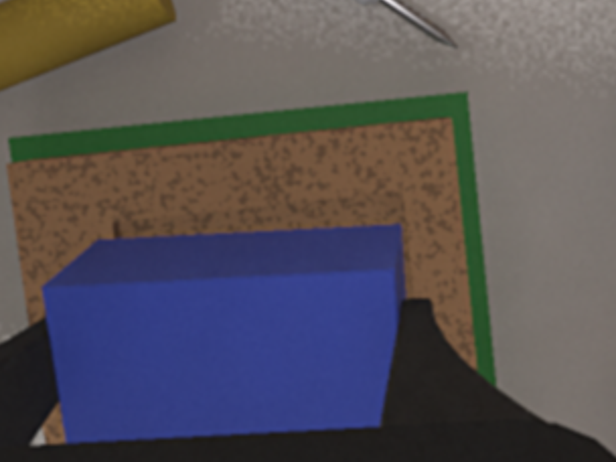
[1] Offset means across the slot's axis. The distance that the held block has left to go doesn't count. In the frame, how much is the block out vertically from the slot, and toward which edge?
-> 0.7 mm, toward the bottom edge
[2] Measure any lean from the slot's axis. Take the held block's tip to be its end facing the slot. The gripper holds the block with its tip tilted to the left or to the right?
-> The tip is tilted to the right.
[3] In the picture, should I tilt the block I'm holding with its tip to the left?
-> Yes
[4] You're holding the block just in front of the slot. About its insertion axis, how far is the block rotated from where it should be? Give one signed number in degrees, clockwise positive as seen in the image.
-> +2.6°
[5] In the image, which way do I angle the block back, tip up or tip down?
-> Tip down
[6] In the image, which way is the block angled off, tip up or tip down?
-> Tip up
